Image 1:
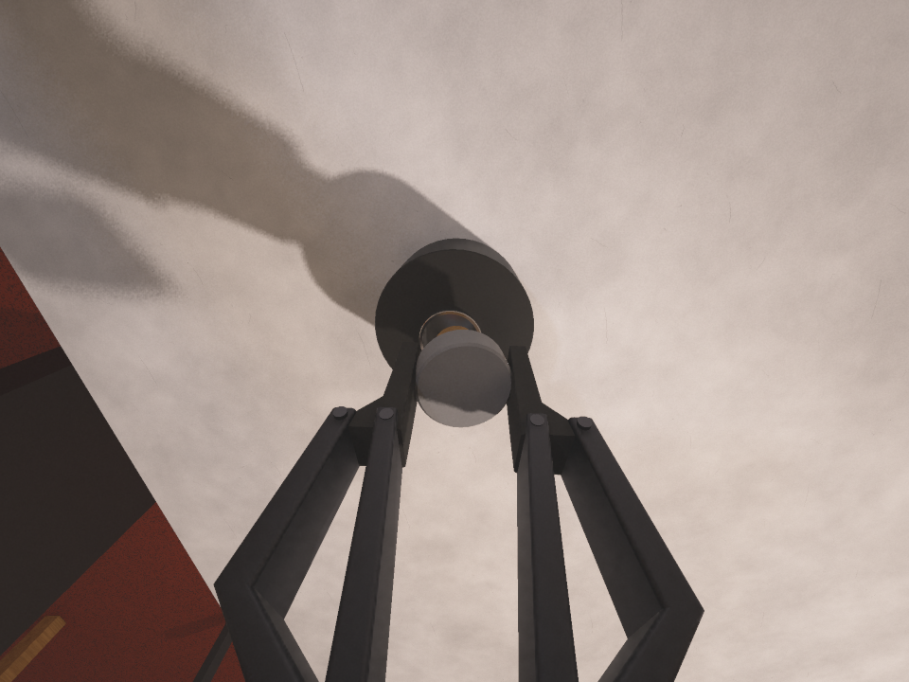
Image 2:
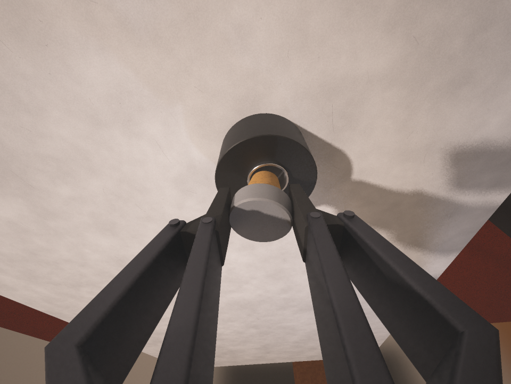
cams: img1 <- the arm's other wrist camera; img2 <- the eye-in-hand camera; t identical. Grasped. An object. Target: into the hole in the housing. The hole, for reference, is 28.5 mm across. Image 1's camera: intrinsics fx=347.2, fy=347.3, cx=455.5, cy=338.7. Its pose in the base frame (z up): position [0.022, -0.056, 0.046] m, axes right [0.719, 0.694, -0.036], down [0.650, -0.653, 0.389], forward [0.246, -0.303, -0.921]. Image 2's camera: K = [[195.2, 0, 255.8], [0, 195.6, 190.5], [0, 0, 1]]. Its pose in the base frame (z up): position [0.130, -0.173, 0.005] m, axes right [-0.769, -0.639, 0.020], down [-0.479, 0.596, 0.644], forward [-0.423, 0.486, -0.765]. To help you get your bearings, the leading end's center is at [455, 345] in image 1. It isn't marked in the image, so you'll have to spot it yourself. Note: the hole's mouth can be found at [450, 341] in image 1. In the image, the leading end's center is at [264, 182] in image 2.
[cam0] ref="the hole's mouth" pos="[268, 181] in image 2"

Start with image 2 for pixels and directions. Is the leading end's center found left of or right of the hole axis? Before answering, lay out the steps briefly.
Leading end at [264, 182], hole at [268, 181]
Gap along the axis ≈ 2.5 mm
Pushed straight in, it lands at [264, 180]
Its miss has a component of 3.3 px left
Scale that way ≈ 1.32 px/mm
Offset = 3.3 / 1.32 = 2.5 mm
Answer: left
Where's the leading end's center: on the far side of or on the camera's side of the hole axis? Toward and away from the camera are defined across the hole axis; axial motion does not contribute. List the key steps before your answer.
Image 2: leading end at [264, 182], hole at [268, 181]
Image 1: leading end at [455, 345], hole at [450, 341]
Let g be the gap along the axis, d the offset away from image 2's camera, and s the offset to the right in image 2
s ≈ -2.5 mm
In image 2 it looks 0.5 mm out along the axis: 0.61 g + 0.79 d + 0.01 s = 0.5
In image 1 it looks 1.8 mm out along the axis: 0.4 g - 0.91 d + 0.15 s = 1.8
Solving: g = 2.5 mm, d = -1.3 mm
Answer: camera's side
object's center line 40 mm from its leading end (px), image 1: [464, 388]
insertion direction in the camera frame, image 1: [0.04, -0.39, 0.92]
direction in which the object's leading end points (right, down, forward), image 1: [-0.09, -0.40, 0.91]
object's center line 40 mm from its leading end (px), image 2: [259, 223]
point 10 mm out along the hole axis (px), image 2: [269, 189]
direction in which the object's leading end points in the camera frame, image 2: [0.11, -0.63, 0.76]
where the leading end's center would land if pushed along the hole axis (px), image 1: [455, 343]
